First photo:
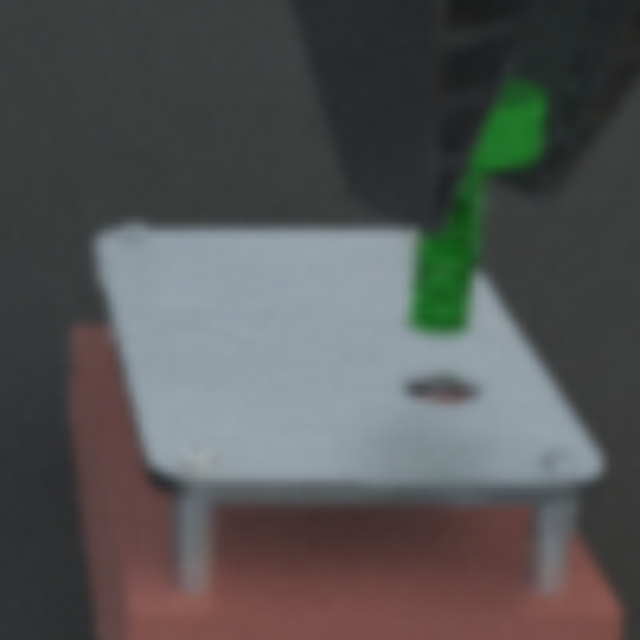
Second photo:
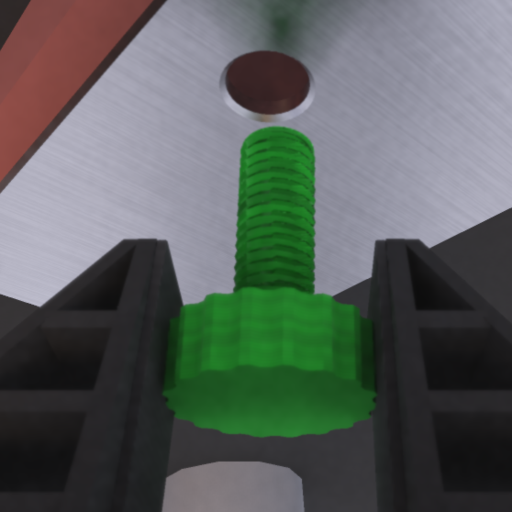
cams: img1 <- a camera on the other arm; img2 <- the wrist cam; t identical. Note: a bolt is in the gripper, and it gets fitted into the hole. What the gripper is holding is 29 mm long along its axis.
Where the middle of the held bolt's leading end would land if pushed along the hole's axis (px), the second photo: x=279, y=93
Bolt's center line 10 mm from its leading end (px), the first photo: x=446, y=246
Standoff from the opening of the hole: 8.0 mm
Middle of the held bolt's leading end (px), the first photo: x=438, y=326
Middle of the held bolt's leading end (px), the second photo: x=278, y=150
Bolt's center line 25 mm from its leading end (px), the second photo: x=272, y=368

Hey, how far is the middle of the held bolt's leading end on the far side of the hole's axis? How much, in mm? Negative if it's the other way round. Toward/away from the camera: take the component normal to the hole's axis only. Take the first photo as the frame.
-0.7

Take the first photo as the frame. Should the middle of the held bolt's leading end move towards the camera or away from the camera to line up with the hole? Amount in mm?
Away, 0.7 mm

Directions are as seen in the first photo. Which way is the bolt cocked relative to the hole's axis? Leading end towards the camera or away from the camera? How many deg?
0 degrees

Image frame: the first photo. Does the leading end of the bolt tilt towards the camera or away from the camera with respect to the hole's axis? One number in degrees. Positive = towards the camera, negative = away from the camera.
0
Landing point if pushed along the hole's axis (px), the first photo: x=432, y=388
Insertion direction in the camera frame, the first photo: [-0.03, 0.87, 0.49]
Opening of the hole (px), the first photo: x=442, y=387
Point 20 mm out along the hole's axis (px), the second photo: x=262, y=243

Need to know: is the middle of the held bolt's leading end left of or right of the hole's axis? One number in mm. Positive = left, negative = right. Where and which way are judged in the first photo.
1.2

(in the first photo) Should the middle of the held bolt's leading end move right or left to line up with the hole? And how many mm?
Right, 1.2 mm
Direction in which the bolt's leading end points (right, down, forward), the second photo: [0.00, -0.91, 0.42]

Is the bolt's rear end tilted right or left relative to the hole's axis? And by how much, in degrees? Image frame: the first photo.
0 degrees
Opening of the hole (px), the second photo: x=267, y=88
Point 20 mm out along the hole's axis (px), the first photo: x=458, y=229

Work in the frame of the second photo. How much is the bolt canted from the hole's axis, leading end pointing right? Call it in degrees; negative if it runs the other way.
0
